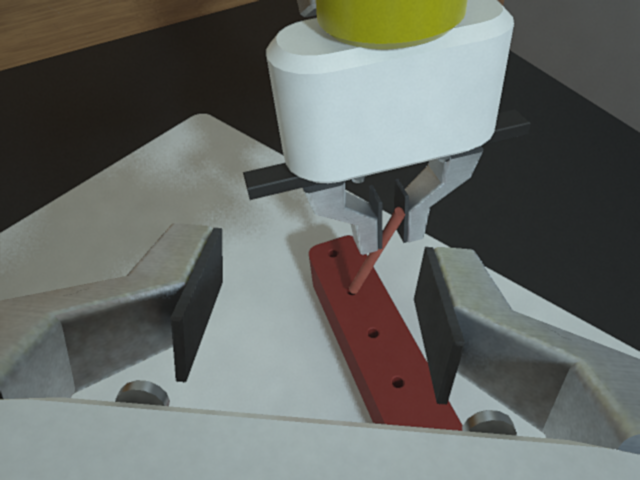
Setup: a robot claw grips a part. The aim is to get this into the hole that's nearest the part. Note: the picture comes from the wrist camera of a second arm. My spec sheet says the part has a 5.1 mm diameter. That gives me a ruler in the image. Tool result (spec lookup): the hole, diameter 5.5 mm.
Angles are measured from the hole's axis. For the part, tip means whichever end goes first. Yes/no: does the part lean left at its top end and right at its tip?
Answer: no
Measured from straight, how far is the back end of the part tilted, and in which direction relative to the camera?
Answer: 2°, toward the camera
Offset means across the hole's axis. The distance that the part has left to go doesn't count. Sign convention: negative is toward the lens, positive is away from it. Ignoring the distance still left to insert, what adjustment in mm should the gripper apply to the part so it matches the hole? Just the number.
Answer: 3.2
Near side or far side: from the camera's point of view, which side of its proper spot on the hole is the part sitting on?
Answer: Near side
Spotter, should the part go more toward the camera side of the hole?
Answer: No
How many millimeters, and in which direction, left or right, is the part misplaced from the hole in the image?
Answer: 0.9 mm, right
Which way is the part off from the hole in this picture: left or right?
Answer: right
